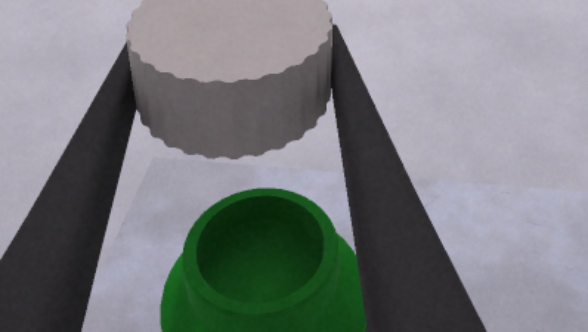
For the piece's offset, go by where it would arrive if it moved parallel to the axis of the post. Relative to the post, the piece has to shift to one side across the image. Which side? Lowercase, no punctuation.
right

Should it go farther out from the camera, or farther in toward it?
Farther in toward the camera, 11.9 mm.

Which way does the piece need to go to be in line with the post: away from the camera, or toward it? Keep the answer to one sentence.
It needs to go toward the camera.

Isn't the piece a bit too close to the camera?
No

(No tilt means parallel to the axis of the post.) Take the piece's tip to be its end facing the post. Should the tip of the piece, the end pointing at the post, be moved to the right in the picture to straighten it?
Yes
